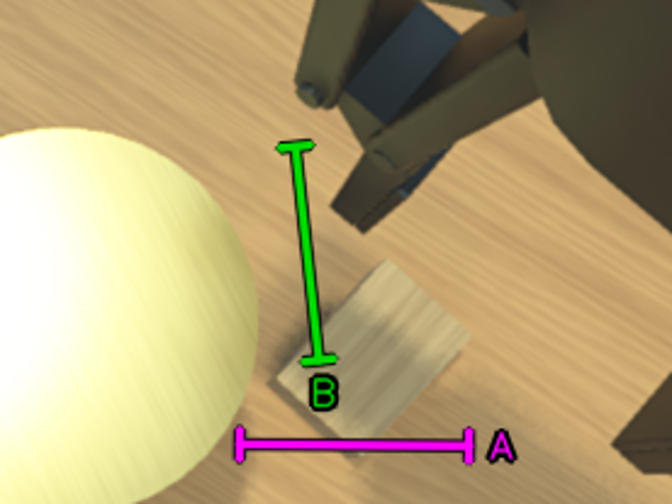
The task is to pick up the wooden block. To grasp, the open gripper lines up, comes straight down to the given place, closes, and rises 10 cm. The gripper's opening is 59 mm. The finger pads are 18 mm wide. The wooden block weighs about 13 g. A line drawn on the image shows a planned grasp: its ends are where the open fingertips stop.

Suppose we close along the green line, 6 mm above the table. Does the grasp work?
No
